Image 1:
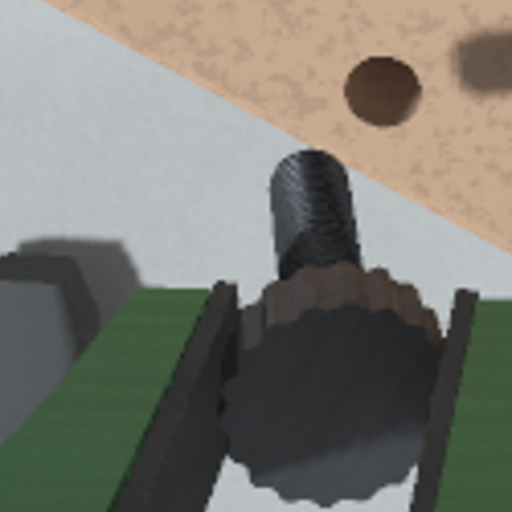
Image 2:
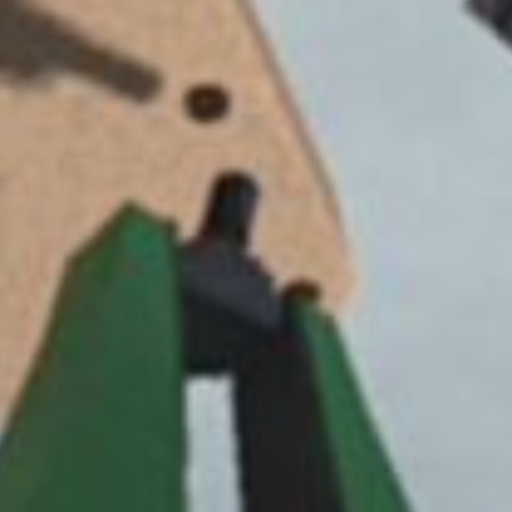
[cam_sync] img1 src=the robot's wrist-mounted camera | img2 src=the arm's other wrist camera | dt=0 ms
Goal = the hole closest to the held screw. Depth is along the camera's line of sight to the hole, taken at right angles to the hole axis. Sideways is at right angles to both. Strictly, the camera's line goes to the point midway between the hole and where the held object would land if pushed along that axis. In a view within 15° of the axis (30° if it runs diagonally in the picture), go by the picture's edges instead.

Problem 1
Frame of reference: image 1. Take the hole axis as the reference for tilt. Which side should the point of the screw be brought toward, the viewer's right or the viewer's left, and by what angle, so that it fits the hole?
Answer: The viewer's right, 13°
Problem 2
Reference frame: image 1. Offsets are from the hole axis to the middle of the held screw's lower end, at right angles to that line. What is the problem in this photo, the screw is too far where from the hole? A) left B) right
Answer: A
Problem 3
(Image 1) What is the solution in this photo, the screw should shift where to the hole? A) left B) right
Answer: B
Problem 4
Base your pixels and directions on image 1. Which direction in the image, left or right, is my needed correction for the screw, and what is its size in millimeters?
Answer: Right, 3.0 mm
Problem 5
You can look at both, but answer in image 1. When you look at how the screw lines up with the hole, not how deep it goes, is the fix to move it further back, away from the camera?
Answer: No
